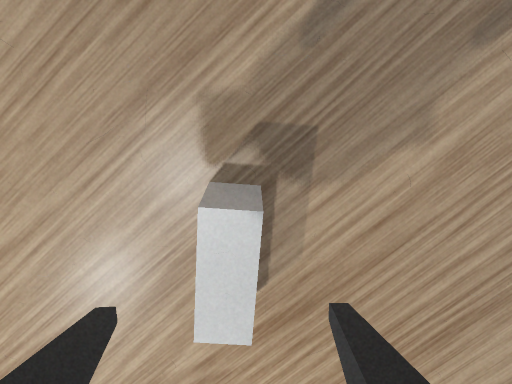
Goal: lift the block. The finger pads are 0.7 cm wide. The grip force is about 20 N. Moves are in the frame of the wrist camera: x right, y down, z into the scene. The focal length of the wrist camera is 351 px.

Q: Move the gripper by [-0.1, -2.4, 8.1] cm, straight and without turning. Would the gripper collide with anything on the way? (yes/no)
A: no
